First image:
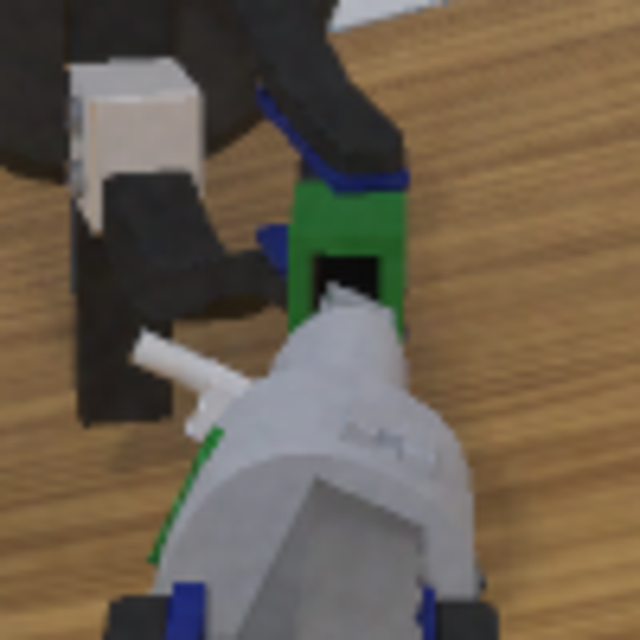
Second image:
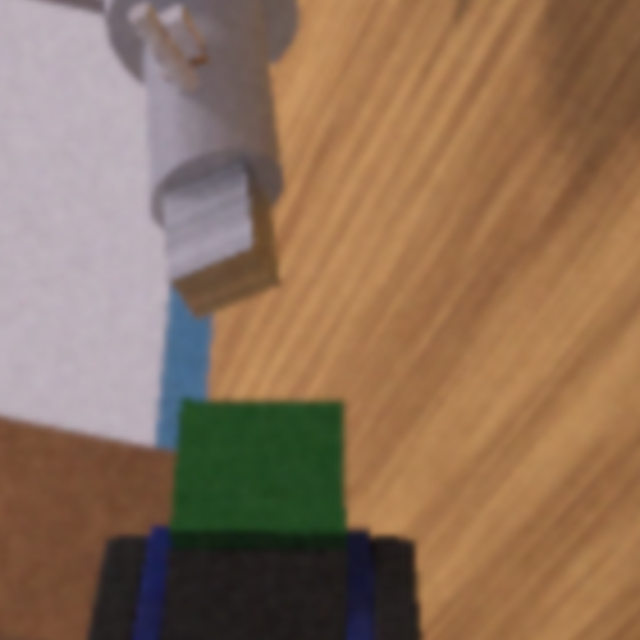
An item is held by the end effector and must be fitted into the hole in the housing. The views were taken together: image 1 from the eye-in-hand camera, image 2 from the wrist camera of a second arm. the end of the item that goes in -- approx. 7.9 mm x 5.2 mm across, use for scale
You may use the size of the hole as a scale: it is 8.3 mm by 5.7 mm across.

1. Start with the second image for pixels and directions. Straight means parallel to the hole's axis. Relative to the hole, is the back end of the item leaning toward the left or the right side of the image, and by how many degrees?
Toward the left side, 5.6 degrees
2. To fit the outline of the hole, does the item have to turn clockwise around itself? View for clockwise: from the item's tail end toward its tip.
no
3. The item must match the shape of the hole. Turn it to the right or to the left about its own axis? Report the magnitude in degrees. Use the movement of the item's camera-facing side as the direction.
right, 25.0°
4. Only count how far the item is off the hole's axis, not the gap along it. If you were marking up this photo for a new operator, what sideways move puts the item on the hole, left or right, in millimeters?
Right, 3.7 mm
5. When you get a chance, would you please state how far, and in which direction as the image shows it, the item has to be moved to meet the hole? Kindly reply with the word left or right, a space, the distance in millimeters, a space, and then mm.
right 3.7 mm
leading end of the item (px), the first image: (339, 341)
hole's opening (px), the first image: (346, 303)
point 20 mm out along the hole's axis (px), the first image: (339, 398)
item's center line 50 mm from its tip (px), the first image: (312, 583)
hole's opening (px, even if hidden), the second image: (264, 443)
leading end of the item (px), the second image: (224, 284)
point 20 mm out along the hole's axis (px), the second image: (270, 269)
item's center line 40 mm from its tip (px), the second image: (202, 18)
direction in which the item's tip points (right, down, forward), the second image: [0.10, 0.57, -0.82]
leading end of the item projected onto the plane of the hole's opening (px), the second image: (213, 443)
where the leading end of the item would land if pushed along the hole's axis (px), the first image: (346, 259)
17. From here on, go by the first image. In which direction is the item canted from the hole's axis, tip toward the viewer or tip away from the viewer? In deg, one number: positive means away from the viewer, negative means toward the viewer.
5.6
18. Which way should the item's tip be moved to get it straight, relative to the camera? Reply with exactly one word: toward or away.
toward
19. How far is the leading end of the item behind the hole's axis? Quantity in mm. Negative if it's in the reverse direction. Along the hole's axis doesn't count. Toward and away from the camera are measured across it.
-3.7
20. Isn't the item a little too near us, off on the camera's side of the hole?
Yes
